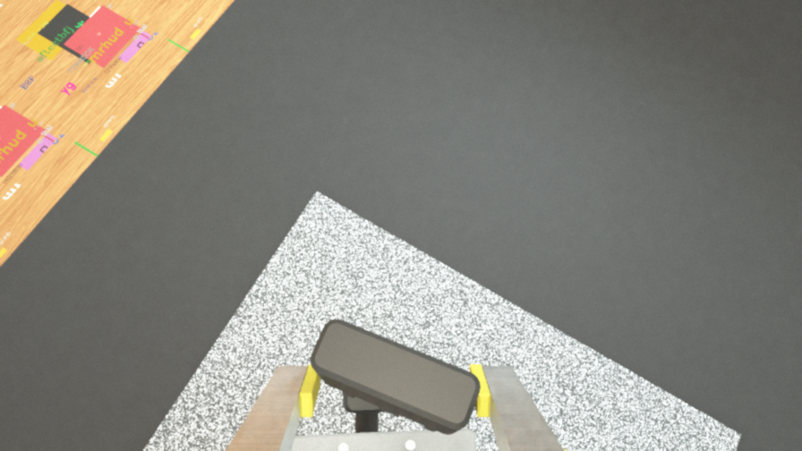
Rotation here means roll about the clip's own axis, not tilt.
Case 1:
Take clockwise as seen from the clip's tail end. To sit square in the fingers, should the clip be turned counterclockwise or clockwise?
Counterclockwise
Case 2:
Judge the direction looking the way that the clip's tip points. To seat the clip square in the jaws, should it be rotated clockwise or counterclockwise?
Counterclockwise
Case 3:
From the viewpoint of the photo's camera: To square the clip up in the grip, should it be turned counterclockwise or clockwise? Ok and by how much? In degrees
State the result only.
22° counterclockwise
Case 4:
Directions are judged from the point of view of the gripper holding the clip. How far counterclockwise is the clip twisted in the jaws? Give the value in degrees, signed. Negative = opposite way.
-22
